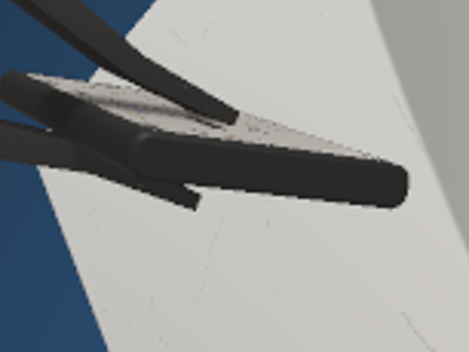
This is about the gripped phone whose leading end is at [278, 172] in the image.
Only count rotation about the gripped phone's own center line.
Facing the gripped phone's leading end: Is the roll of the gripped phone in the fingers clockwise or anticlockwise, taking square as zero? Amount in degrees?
16° anticlockwise
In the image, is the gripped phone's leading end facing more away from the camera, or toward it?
toward
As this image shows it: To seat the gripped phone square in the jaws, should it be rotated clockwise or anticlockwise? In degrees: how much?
16° clockwise
